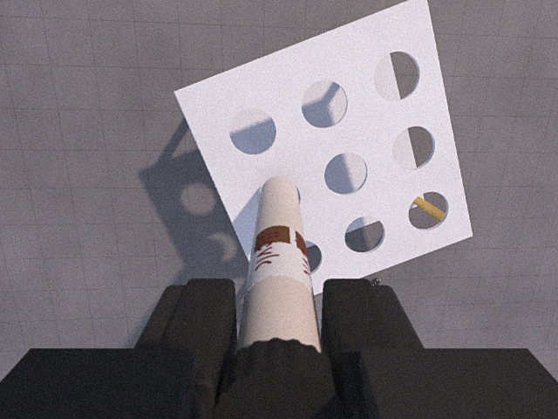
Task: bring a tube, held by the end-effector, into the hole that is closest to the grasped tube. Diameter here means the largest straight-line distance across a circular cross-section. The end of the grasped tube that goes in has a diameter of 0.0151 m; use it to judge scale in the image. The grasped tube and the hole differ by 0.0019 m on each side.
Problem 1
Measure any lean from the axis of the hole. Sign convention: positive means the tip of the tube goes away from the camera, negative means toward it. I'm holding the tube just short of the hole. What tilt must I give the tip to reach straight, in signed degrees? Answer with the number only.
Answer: -2

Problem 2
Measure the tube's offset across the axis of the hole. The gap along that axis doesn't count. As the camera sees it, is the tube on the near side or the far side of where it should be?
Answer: the near side

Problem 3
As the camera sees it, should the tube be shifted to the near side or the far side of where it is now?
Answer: the far side

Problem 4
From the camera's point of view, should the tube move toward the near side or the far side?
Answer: Toward the far side.

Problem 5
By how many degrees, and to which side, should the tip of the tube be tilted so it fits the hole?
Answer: 6° to the left

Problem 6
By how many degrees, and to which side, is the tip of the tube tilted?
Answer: 6° to the right
